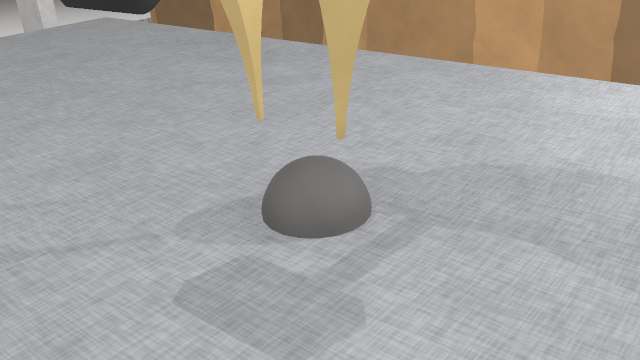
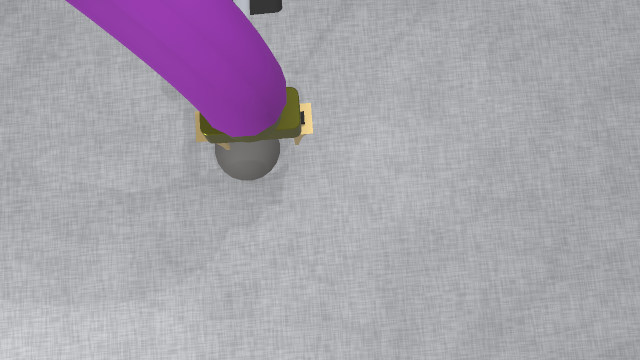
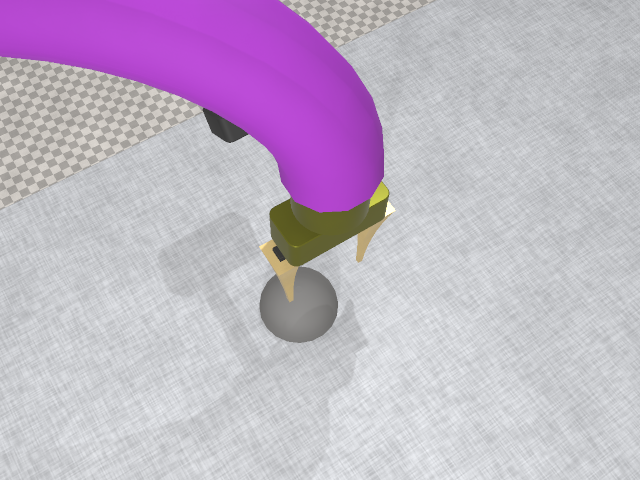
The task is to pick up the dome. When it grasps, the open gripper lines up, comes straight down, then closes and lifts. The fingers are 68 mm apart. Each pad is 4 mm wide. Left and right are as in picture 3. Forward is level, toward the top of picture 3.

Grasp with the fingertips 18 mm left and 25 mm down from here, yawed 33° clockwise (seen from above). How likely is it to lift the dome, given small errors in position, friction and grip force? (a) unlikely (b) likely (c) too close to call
a
